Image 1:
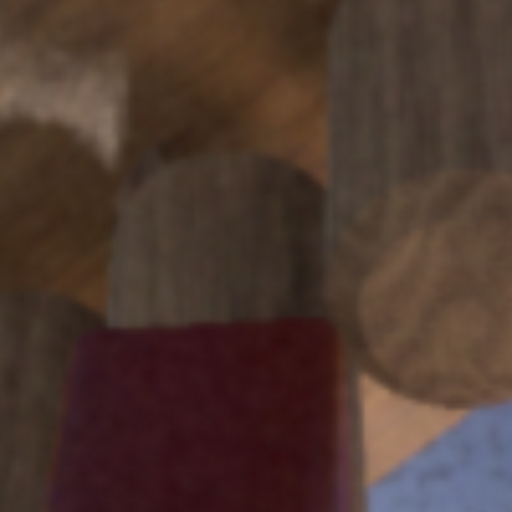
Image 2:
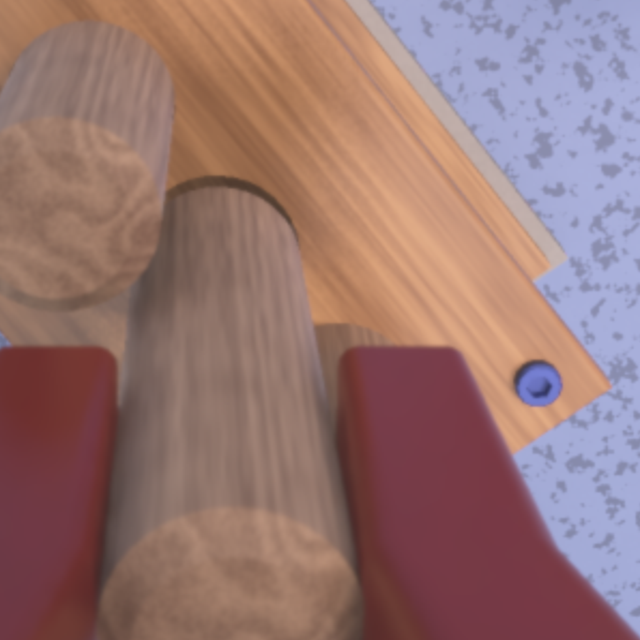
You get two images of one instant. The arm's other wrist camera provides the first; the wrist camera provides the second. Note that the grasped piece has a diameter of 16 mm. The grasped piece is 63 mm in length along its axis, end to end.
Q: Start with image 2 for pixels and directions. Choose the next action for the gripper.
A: It's lined up and straight, so slide it straight in.
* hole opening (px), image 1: [233, 227]
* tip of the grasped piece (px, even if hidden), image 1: [233, 238]
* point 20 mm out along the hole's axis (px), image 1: [221, 390]
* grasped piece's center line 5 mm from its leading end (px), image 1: [232, 278]
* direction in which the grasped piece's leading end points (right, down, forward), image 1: [-0.03, -0.56, 0.83]
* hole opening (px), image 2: [216, 253]
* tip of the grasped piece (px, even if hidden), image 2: [216, 259]
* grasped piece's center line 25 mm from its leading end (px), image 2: [221, 370]
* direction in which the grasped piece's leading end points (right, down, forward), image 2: [-0.02, -0.21, 0.98]
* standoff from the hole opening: 1 mm
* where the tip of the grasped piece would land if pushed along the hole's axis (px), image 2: [216, 253]
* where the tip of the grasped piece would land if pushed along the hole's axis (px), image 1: [233, 227]
